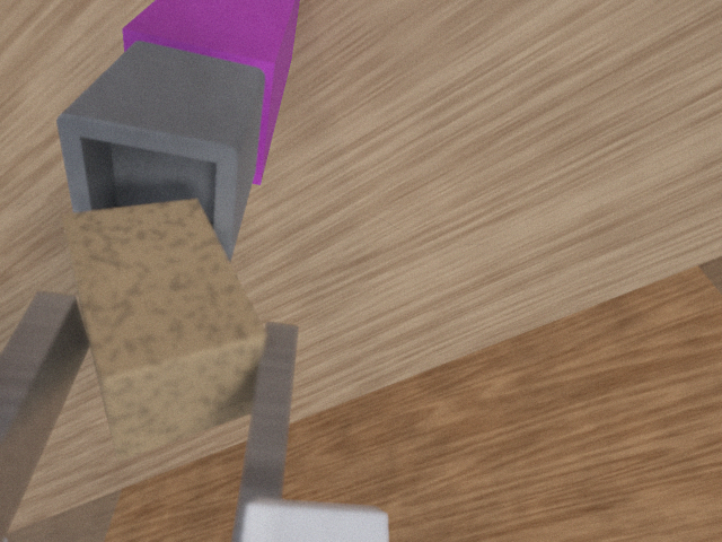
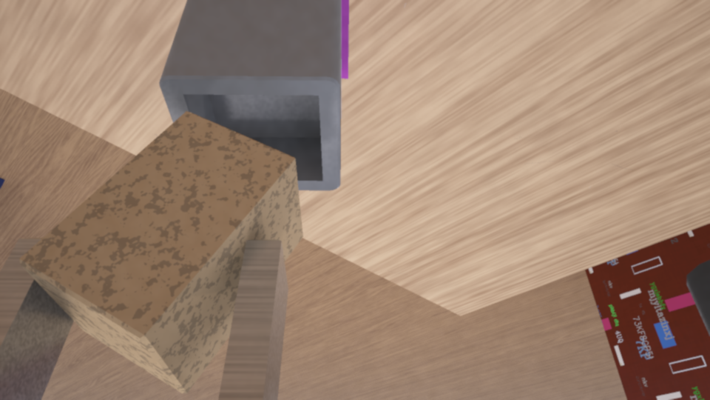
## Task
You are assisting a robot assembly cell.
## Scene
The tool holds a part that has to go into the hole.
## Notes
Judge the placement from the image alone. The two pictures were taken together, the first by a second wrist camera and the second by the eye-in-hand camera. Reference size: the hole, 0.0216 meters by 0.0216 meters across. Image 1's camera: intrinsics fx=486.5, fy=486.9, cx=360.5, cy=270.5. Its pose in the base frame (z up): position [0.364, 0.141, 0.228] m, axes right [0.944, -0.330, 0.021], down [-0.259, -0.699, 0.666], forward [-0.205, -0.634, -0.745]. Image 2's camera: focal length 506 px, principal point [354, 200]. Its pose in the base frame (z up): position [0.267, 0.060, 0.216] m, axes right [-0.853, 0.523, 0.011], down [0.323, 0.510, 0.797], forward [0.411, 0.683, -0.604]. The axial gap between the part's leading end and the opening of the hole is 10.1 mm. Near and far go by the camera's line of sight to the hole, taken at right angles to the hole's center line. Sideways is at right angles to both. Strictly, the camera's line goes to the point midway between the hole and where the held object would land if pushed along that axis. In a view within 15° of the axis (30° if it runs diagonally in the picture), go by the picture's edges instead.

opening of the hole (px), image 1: [152, 203]
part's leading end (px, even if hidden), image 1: [137, 251]
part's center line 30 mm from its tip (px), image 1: [189, 397]
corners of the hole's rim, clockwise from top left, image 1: [79, 136], [216, 162], [212, 258], [95, 239]
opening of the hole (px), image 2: [259, 141]
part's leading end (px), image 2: [249, 175]
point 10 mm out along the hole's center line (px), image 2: [253, 186]
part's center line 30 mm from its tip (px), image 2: [110, 330]
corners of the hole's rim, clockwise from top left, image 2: [183, 94], [318, 95], [322, 180], [211, 180]
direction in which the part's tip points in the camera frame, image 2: [0.48, -0.68, 0.55]
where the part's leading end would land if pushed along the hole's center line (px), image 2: [256, 130]
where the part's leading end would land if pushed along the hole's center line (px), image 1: [154, 215]
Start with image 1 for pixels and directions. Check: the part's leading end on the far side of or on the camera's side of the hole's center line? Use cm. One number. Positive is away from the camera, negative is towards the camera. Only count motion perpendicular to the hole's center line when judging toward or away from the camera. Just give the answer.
0.24
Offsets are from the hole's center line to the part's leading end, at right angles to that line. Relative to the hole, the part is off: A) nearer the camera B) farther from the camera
B
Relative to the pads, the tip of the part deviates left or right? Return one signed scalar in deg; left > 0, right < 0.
28.9
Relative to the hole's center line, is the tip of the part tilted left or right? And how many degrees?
left, 27.4°
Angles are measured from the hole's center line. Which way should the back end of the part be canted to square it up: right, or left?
It should be canted left.
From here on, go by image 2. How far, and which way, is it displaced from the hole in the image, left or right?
0.8 mm left
